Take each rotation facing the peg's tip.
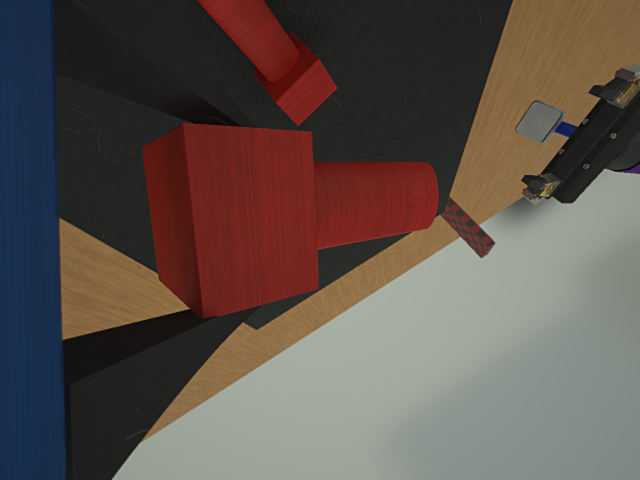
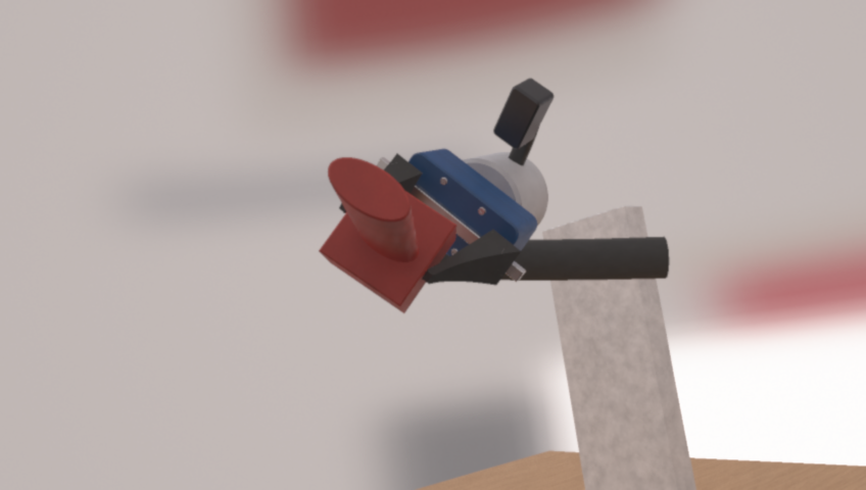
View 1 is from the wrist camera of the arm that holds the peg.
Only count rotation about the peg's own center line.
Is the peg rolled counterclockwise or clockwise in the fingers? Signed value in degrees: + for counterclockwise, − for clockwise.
+6.7
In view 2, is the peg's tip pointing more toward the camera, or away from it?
toward
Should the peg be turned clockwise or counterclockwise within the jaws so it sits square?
clockwise
